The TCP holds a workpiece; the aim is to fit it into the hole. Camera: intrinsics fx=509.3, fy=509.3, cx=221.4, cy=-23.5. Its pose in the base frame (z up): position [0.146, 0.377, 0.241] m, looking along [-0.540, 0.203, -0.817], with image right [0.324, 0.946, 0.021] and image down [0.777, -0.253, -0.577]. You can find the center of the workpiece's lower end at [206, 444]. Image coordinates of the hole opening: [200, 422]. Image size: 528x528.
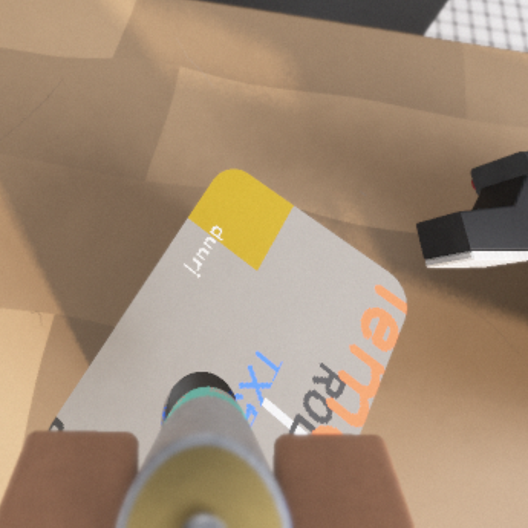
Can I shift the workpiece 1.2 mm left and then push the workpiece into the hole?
Yes. It's already straight, so go ahead.
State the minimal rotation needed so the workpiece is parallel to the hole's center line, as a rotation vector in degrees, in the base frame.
[0, 0, 0]
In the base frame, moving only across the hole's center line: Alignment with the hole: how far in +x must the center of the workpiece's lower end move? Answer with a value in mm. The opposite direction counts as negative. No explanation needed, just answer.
-0.5
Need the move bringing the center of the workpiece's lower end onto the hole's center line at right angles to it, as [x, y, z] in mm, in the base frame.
[-0.5, -1.1, 0.0]
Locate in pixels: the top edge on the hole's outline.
[201, 371]
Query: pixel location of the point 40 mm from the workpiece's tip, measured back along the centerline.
[204, 519]
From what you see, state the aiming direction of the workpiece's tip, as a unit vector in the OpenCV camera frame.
[-0.02, 0.58, 0.82]
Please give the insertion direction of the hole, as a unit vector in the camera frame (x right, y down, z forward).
[-0.02, 0.58, 0.82]
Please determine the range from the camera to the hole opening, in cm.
13.3 cm
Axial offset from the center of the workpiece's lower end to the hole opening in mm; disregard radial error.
Can't tell exactly from nearly end-on: probably 14 to 28 mm. A look from the side would settle it.
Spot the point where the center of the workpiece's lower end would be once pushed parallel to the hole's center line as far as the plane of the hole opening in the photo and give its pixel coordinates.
[206, 422]
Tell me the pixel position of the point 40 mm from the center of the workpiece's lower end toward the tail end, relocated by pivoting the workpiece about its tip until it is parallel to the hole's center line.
[204, 519]
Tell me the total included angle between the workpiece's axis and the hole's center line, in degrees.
0 degrees
